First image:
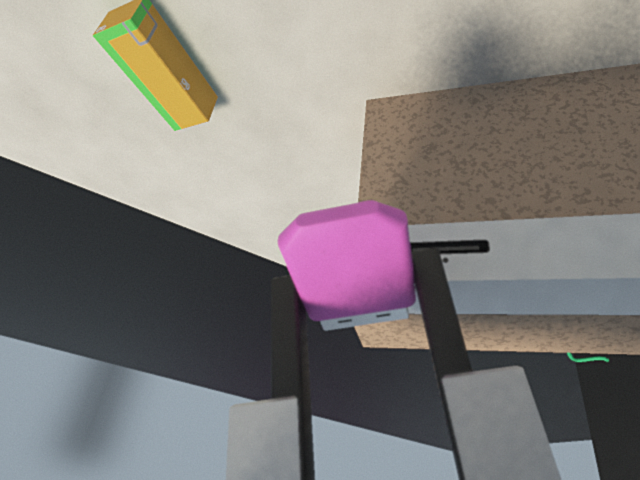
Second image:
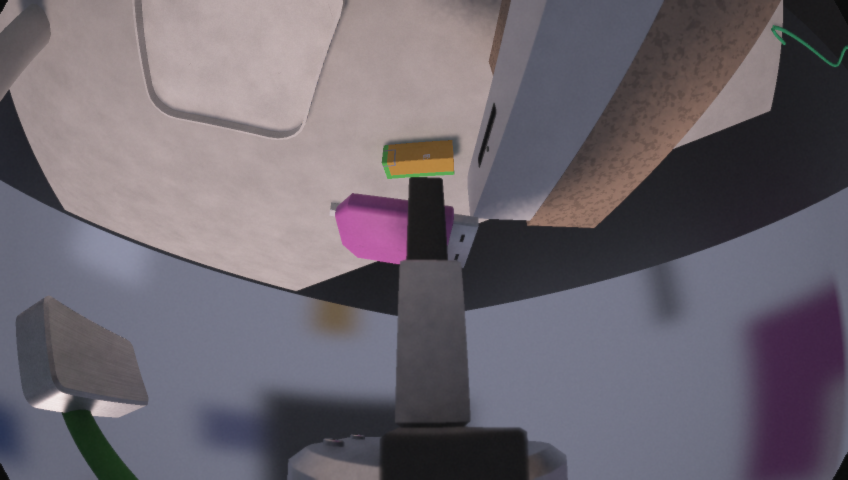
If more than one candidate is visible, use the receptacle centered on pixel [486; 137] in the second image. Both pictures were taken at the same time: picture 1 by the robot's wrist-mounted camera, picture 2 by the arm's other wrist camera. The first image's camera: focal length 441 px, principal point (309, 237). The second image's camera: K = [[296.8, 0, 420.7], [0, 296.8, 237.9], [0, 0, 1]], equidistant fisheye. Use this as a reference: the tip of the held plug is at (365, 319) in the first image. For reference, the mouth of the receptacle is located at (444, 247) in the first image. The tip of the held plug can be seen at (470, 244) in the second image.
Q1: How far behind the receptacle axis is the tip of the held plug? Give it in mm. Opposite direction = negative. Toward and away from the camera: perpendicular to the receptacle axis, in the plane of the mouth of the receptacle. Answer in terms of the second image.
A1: 5.6

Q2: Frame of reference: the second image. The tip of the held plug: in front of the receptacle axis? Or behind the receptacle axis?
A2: behind

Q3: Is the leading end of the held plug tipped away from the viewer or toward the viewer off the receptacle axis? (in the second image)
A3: toward

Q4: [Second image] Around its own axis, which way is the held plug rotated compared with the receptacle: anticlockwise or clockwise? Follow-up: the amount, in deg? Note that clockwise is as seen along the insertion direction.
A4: anticlockwise, 11°
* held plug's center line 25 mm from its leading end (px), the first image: (352, 274)
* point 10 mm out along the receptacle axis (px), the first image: (444, 231)
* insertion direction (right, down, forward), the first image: [0.26, 0.56, 0.79]
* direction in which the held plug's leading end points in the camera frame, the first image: [0.24, 0.67, 0.71]
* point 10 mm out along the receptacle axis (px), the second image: (458, 136)
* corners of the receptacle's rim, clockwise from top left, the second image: (494, 101), (496, 112), (479, 168), (477, 158)
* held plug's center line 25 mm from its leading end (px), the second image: (404, 235)
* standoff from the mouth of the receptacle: 3.4 mm
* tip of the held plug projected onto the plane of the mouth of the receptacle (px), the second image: (479, 245)
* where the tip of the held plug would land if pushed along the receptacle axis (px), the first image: (366, 323)

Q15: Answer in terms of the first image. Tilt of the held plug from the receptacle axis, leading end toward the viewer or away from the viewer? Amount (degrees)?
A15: toward, 7°

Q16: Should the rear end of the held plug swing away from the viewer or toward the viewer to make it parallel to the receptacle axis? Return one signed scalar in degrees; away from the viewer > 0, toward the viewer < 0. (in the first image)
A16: -7
